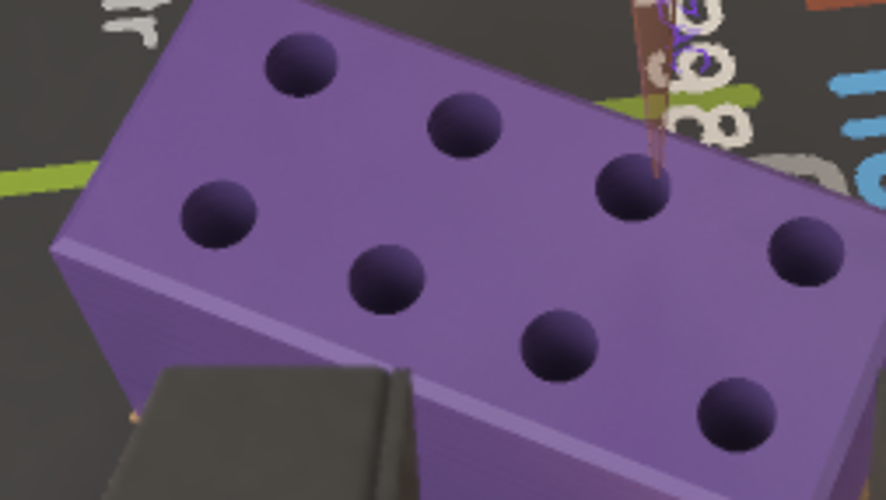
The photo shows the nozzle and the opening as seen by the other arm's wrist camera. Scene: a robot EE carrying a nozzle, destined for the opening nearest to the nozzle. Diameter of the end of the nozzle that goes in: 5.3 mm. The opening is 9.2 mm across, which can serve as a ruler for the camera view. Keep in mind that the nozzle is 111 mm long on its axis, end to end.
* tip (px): (657, 175)
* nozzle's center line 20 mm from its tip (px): (655, 94)
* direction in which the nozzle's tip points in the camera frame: [0.01, 0.46, 0.89]
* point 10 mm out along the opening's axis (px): (632, 150)
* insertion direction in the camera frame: [0.01, 0.47, 0.88]
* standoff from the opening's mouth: 11 mm
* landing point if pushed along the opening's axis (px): (657, 215)
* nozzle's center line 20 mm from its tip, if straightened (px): (656, 93)
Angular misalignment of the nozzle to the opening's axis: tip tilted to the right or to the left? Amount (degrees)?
0.3° right
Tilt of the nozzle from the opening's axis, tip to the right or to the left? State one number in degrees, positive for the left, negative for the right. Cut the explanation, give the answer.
-0.3
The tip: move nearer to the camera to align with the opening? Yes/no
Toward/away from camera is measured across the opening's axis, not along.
no
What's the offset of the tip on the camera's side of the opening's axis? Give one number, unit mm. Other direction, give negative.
4
